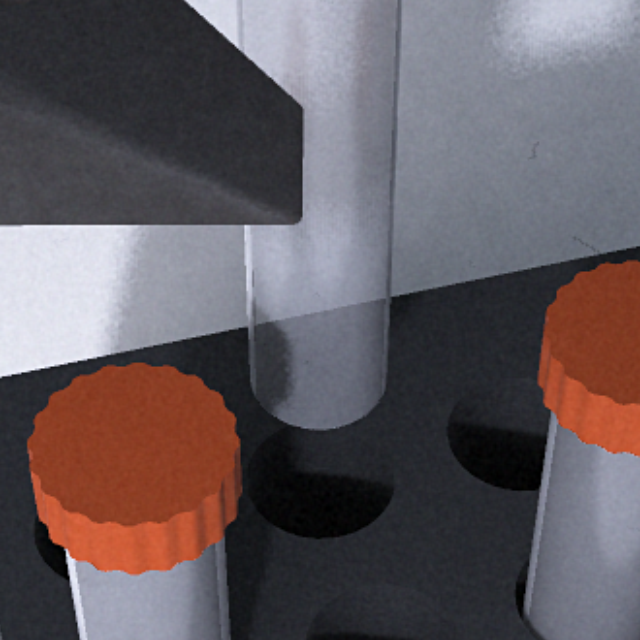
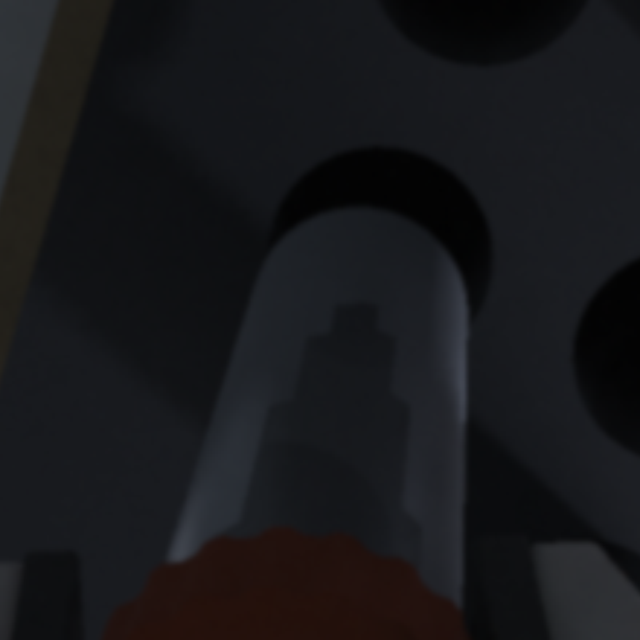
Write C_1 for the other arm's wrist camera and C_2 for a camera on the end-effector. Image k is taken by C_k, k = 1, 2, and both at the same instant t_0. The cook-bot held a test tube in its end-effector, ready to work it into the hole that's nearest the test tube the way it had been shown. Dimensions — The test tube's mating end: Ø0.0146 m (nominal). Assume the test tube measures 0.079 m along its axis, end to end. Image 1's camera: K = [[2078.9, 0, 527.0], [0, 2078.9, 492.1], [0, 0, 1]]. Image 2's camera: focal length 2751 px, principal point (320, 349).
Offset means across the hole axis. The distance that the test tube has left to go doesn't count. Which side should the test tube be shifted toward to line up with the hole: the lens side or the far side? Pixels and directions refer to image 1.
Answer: the lens side
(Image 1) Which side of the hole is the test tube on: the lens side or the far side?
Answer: the far side
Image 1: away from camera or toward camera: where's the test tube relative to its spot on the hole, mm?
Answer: away from camera, 0.8 mm
